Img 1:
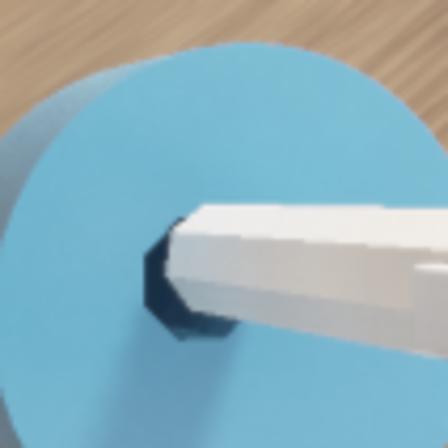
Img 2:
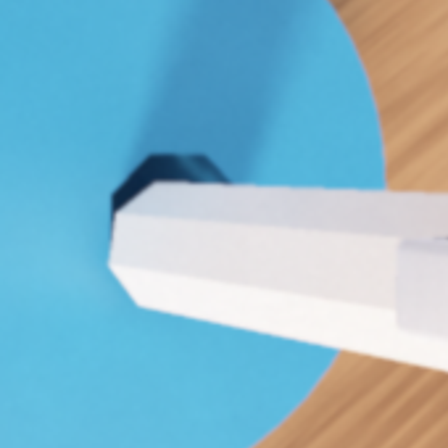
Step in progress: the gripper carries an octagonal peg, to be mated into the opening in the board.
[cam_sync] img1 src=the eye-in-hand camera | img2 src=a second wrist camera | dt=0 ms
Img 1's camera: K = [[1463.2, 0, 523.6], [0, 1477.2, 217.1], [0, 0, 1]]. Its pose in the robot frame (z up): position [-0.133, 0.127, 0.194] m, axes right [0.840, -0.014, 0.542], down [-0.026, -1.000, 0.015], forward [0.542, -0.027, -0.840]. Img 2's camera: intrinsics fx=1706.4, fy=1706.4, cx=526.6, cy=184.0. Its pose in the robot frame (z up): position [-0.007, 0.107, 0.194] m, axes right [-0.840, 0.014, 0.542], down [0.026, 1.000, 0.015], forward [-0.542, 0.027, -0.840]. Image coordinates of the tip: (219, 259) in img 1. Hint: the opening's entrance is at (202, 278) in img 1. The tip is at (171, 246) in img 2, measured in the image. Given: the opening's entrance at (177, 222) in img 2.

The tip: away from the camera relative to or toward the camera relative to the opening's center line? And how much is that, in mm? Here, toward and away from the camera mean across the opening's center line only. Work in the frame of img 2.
1.1 mm toward
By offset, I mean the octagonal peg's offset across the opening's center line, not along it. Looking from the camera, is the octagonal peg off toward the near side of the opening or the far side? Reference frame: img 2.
Near side
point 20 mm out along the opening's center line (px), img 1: (269, 288)
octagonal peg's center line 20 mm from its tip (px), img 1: (288, 267)
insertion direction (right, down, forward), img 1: [-0.54, -0.02, 0.84]
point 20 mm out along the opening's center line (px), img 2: (258, 230)
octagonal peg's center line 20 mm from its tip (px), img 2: (252, 256)
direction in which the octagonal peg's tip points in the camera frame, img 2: [-0.54, -0.02, 0.84]
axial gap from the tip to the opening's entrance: 1.9 mm
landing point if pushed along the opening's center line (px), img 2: (164, 245)
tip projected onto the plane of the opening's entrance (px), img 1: (213, 259)
